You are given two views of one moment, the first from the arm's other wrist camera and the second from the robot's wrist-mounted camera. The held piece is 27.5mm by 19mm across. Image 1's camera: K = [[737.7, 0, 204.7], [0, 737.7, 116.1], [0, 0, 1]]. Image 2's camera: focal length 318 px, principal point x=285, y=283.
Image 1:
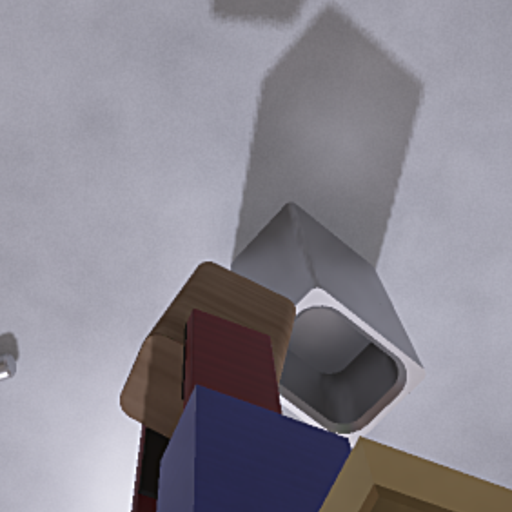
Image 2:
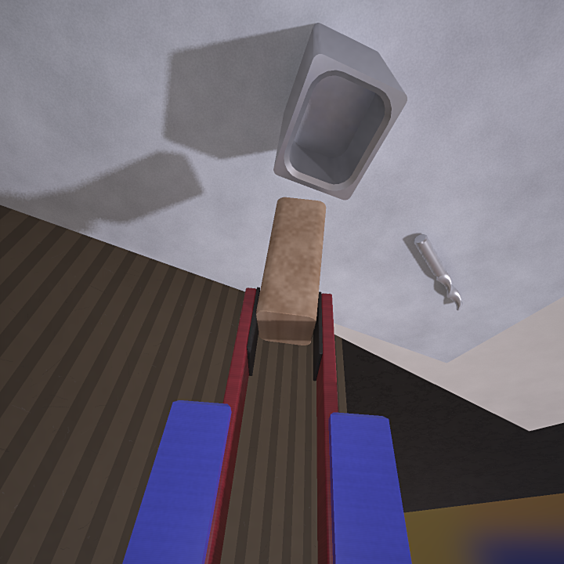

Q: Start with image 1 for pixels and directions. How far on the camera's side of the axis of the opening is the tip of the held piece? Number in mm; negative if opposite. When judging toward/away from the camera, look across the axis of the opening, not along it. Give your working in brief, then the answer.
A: Image 1: tip at x=236, y=312, opening at x=332, y=371
Image 2: tip at x=299, y=222, opening at x=334, y=138
Let g be the gap along the axis, d the offset away from image 1's camera, and s the offset to the right in image 1
s ≈ -21.7 mm
In image 1 it looks -19.2 mm out along the axis: 0.58 g + 0.81 d + 0.07 s = -19.2
In image 2 it looks -17.6 mm across the axis (right is positive): 0.95 d - 0.31 s = -17.6
Solving: g = 5.3 mm, d = -25.6 mm
Final answer: +25.6
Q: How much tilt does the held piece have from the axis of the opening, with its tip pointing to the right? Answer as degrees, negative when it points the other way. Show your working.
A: Tip at x=236, y=312
10 mm back along its center line: x=229, y=327
If it were straight, that would be at x=237, y=333
The difference has a component of 7.4 px to the left
At about 4.15 px/mm, that's 7.4 / 4.15 = 1.8 mm
Its tail end leans asin(1.8 / 10) = 10° that way, so its tip points to the right
Final answer: +10
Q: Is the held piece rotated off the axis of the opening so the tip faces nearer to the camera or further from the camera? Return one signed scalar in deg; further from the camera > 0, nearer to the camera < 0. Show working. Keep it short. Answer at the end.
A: Tip at x=236, y=312
10 mm back along its center line: x=229, y=327
If it were straight, that would be at x=237, y=333
The difference has a component of 6.9 px nearer to the camera
At about 3.71 px/mm, that's 6.9 / 3.71 = 1.9 mm
Its tail end leans asin(1.9 / 10) = 11° that way, so its tip points further from the camera
Final answer: +11
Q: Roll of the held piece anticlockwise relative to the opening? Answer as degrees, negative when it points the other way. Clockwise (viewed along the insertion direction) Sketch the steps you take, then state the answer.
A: Across its tip, its midline runs from x=187, y=288 to x=285, y=336
Matched to the opening, that would run from x=196, y=275 to x=276, y=350
So it's rolled about 18° anticlockwise
Final answer: +18
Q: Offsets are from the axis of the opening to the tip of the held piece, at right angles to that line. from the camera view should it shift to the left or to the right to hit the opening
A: to the right
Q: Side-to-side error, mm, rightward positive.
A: -21.7 mm
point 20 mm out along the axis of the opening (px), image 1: x=346, y=420
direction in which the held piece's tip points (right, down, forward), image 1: [0.21, -0.11, 0.97]
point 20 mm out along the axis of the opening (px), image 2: x=337, y=164
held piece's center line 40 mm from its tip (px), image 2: x=287, y=310
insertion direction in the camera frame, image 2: [0.06, -0.72, 0.69]
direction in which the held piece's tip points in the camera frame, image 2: [0.13, -0.86, 0.49]
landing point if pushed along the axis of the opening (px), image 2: x=300, y=214
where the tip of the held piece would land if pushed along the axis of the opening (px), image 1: x=235, y=301
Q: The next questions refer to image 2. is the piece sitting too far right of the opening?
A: no
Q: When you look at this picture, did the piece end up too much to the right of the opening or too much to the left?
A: left
